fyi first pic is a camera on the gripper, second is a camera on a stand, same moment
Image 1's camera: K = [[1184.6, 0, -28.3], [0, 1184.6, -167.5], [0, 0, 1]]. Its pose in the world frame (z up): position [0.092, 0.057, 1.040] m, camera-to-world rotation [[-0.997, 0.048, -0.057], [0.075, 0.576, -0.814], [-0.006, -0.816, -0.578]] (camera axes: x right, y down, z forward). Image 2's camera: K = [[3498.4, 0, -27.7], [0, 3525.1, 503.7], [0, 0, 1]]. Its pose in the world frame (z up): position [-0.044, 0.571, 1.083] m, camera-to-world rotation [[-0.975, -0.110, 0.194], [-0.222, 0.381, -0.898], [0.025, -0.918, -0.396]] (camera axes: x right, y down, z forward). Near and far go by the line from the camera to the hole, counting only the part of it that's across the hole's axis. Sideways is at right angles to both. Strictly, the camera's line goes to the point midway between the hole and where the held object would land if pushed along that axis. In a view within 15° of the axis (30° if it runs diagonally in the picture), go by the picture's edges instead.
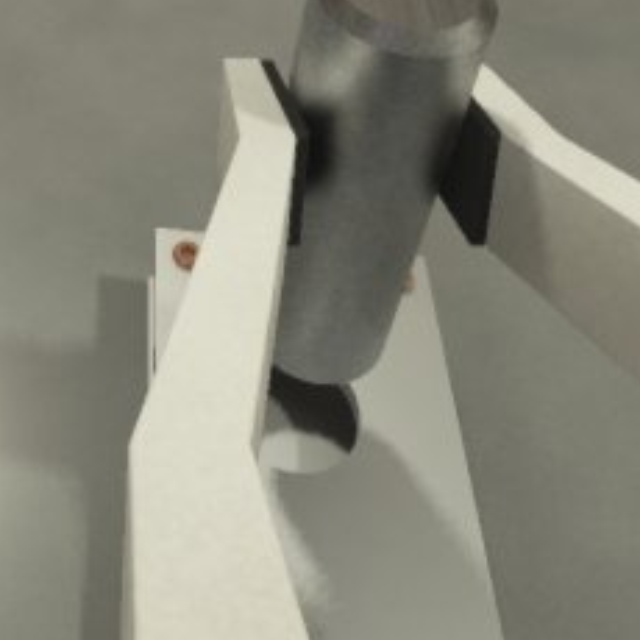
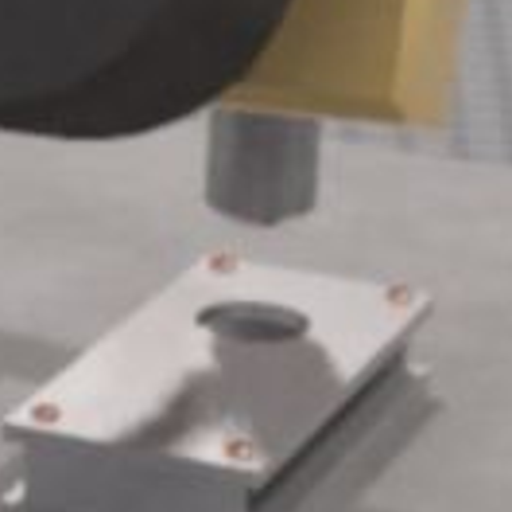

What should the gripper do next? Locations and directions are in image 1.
It's lined up and straight, so push it straight in.
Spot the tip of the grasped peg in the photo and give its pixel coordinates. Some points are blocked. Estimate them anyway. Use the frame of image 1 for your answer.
(311, 325)
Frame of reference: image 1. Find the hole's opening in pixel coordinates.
(289, 403)
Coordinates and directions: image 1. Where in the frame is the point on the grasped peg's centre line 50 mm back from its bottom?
(375, 92)
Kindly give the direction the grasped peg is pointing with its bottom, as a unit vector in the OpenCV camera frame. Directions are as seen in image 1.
[0.01, 0.81, 0.58]
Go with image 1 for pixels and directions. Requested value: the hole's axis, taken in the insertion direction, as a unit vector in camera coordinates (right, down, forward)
[0.01, 0.82, 0.58]
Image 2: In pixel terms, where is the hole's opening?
(253, 321)
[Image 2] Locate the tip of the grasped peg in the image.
(259, 211)
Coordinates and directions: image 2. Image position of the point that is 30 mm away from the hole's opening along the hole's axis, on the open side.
(262, 166)
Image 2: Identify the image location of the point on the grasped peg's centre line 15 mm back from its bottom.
(264, 132)
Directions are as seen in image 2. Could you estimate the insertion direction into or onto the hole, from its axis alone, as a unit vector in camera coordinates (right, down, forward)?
[-0.02, 0.92, 0.40]
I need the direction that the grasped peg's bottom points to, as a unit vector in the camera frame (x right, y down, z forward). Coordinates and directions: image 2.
[-0.02, 0.92, 0.40]
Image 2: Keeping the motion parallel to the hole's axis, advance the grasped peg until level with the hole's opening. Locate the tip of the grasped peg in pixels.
(253, 321)
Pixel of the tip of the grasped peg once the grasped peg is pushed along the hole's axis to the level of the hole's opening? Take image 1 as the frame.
(289, 403)
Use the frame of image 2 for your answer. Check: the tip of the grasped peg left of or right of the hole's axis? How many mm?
0.0 mm
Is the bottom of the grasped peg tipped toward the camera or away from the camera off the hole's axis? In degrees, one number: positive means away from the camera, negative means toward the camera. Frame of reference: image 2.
0
